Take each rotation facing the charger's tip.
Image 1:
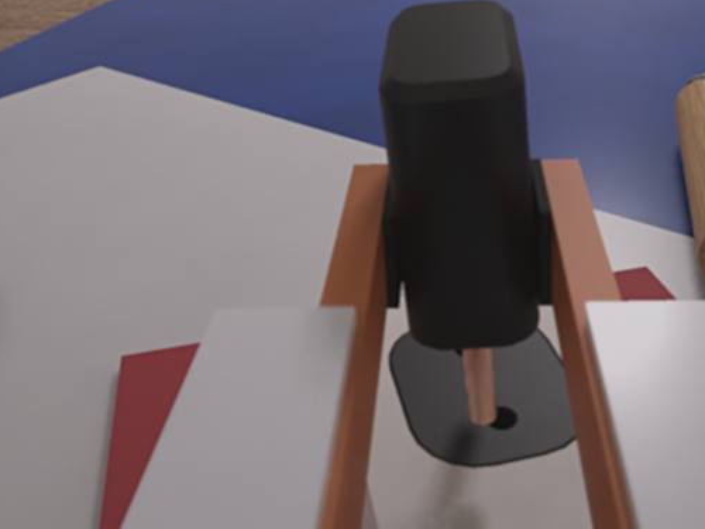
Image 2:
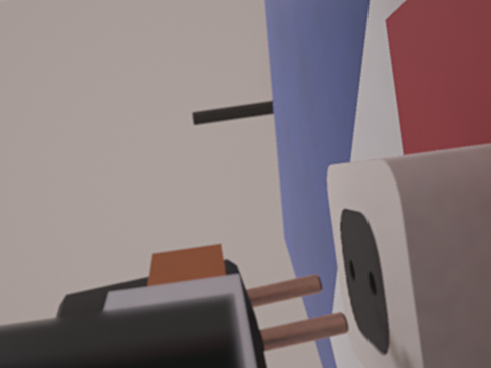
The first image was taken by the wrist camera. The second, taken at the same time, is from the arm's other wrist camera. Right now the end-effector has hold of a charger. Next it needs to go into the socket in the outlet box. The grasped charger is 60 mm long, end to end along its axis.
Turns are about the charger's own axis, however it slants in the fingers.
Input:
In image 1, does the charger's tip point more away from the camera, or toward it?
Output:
Away
